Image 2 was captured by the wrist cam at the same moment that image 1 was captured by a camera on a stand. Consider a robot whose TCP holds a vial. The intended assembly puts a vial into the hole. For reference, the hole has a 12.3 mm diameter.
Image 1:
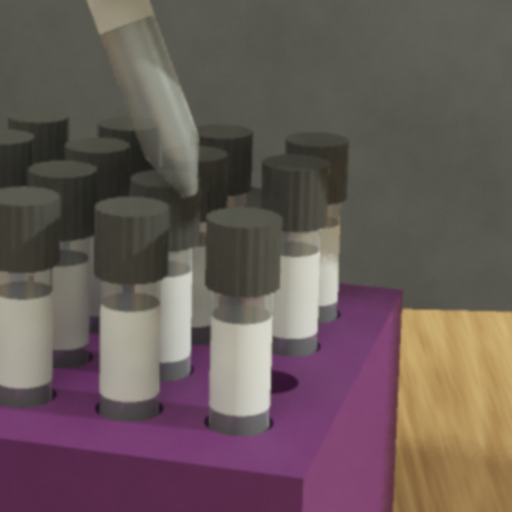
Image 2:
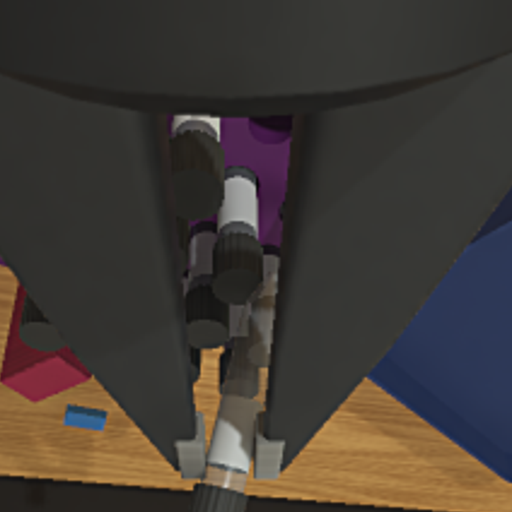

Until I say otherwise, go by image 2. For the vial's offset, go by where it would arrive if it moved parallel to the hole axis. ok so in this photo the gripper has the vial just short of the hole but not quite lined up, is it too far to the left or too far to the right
too far to the left
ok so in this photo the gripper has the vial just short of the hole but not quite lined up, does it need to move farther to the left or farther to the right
farther to the right
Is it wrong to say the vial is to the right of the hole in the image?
Yes
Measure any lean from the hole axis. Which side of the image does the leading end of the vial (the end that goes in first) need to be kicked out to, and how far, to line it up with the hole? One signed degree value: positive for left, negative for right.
15°
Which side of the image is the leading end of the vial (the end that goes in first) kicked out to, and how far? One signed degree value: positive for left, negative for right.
-15°
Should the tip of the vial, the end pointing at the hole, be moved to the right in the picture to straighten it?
No
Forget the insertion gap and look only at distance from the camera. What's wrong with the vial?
Too far from the camera.
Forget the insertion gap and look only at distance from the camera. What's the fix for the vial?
Move it toward the camera.
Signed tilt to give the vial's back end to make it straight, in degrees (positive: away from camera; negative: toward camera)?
-18°
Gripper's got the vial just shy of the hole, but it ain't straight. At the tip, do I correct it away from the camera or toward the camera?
Away
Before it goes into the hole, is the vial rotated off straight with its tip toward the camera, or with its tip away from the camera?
It's rotated with its tip toward the camera.
